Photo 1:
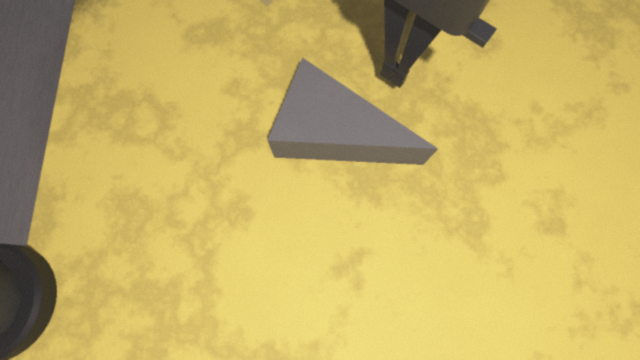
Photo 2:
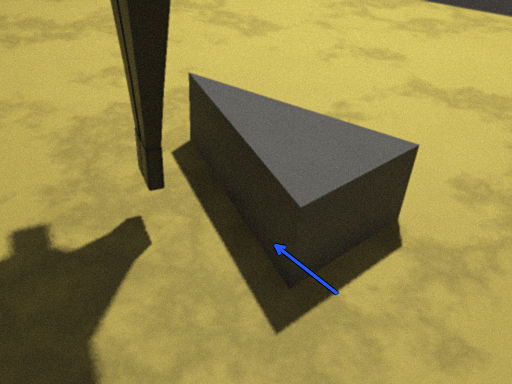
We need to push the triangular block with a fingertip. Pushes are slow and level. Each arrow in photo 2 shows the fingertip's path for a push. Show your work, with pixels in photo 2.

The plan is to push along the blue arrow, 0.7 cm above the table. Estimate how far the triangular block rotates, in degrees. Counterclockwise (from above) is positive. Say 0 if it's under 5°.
Center of mass: (289, 171)
Path: (336, 292) to (275, 245)
Looking along the push, its line passes 3.0 cm left of the center of mass.
Pushing on the left turns it clockwise.
Answer: -21
